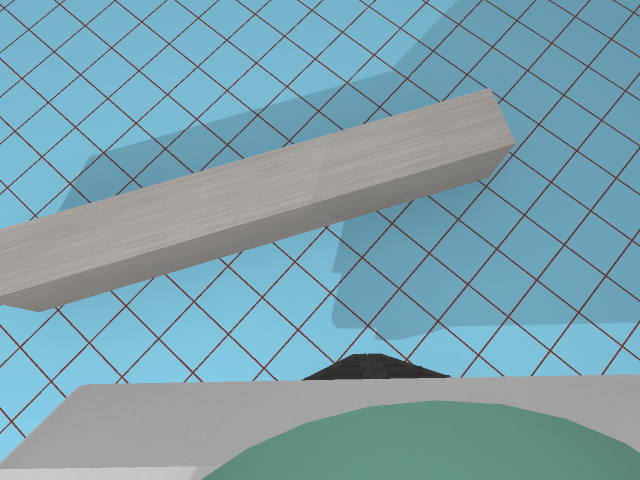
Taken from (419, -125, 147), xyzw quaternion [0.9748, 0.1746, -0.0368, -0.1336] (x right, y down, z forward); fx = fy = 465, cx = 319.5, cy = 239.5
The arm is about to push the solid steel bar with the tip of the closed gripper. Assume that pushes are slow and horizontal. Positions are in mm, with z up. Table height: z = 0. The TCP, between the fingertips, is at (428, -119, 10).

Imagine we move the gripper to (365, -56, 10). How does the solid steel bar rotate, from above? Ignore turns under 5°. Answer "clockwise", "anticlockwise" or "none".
anticlockwise

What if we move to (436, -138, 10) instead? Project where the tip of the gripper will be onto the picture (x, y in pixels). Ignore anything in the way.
(371, 442)

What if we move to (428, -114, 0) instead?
(370, 348)
